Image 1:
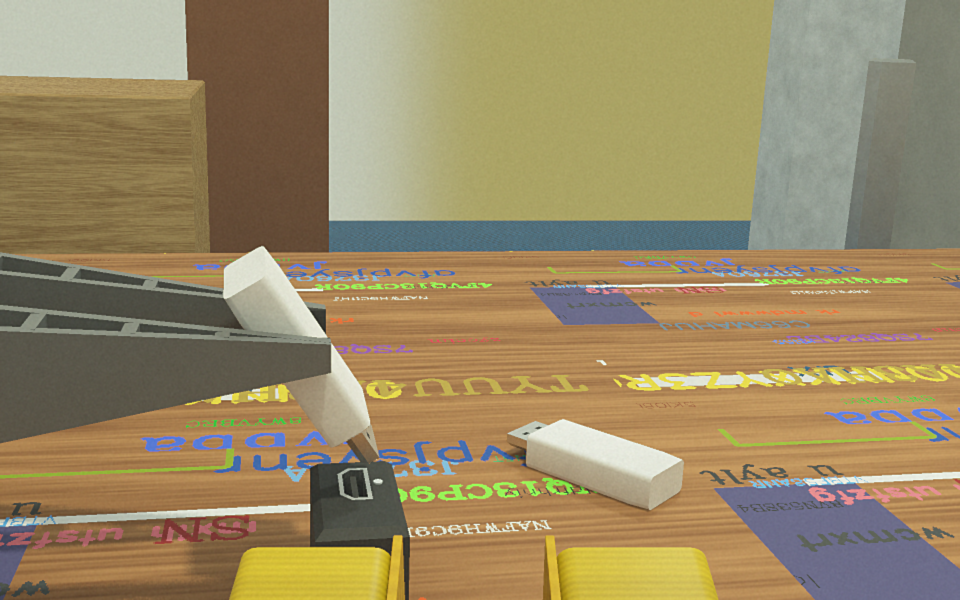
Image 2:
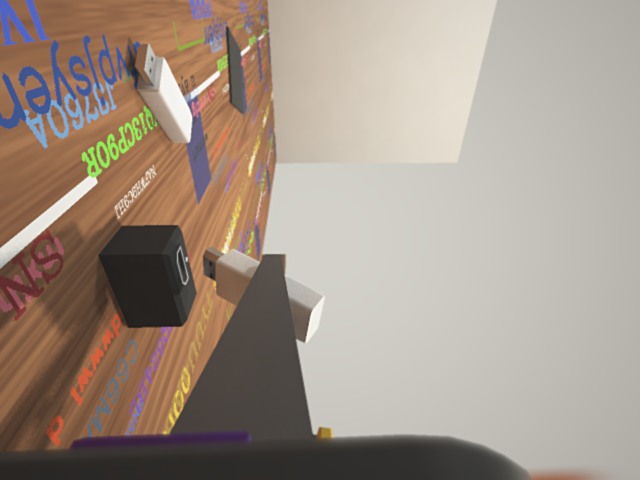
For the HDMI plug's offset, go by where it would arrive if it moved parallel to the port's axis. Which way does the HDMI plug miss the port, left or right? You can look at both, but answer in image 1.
right
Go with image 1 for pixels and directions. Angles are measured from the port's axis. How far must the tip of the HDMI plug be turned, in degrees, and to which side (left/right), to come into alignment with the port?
30 degrees, left
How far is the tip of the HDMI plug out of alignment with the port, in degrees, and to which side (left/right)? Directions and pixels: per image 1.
30 degrees, right
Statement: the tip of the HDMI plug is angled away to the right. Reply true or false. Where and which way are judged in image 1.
true
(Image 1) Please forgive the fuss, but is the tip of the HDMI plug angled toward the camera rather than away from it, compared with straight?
No
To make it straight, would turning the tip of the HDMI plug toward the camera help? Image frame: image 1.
Yes
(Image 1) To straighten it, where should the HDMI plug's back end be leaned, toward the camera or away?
It should be leaned away from the camera.
